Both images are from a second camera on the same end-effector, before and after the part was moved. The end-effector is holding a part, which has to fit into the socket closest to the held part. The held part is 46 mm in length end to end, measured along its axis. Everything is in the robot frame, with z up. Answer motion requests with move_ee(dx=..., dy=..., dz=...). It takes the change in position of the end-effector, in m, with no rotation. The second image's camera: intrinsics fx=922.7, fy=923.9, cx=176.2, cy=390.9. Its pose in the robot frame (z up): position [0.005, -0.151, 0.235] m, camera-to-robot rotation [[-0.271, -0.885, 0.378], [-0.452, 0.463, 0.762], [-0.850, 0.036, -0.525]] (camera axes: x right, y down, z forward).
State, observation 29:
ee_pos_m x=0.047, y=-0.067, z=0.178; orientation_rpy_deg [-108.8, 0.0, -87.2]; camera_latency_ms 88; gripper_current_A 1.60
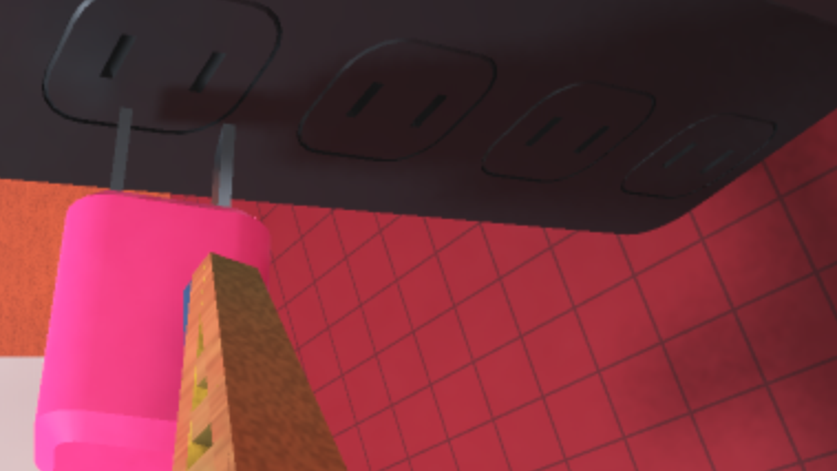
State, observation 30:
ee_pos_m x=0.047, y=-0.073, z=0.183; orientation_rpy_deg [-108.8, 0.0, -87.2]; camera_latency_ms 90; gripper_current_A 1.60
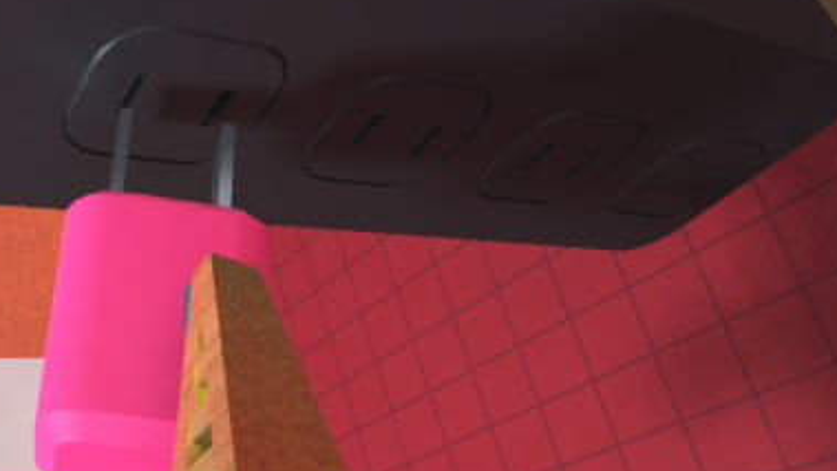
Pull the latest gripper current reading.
1.60 A
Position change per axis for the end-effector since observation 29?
x=0.000, y=-0.006, z=0.005
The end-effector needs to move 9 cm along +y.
move_ee(dx=0.000, dy=0.090, dz=0.000)
